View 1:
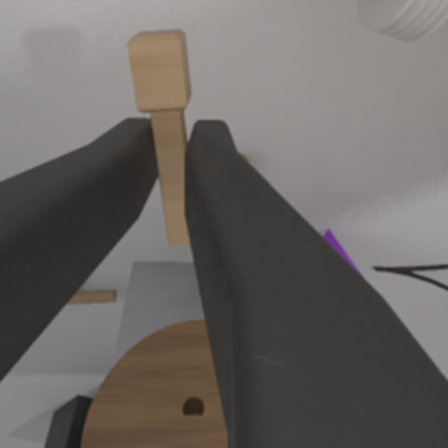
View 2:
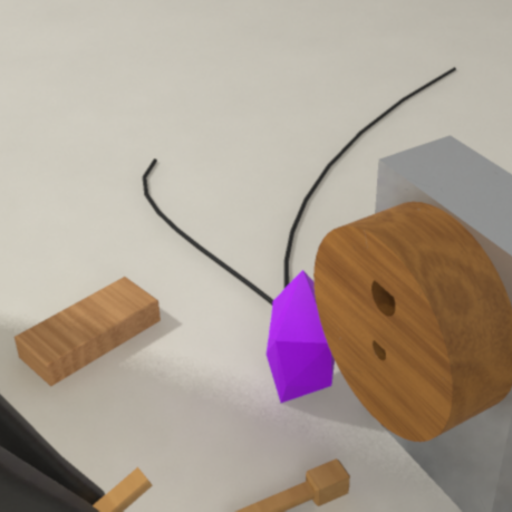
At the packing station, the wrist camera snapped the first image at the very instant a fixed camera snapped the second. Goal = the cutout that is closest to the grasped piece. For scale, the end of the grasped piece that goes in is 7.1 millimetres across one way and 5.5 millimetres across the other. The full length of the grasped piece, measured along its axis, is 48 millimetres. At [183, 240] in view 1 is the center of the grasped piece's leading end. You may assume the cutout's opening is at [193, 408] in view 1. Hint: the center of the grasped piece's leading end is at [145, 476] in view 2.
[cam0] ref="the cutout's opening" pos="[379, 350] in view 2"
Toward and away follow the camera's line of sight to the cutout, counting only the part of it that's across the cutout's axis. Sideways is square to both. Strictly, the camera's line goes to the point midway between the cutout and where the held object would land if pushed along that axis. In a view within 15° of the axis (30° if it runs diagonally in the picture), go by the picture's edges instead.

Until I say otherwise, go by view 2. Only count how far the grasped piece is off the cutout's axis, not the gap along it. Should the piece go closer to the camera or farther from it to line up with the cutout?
Closer
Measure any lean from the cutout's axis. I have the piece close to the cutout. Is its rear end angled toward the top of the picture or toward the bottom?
Bottom
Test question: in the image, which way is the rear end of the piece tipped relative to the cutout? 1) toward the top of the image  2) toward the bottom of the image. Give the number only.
2
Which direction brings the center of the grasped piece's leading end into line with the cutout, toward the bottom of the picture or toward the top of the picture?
up
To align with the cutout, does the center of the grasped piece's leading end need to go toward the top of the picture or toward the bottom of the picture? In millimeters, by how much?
5 mm up
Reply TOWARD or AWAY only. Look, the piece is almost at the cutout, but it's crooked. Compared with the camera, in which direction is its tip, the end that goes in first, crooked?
TOWARD
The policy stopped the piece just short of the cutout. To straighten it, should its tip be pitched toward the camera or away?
Its tip should be pitched away from the camera.
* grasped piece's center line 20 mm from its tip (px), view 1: [173, 162]
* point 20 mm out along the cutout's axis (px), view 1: [191, 384]
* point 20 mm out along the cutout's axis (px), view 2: [329, 373]
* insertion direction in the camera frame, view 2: [0.84, -0.30, 0.46]
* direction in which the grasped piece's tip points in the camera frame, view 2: [0.74, -0.60, 0.31]
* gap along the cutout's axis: 85 mm
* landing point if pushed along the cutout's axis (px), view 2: [378, 365]
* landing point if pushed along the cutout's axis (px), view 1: [193, 387]
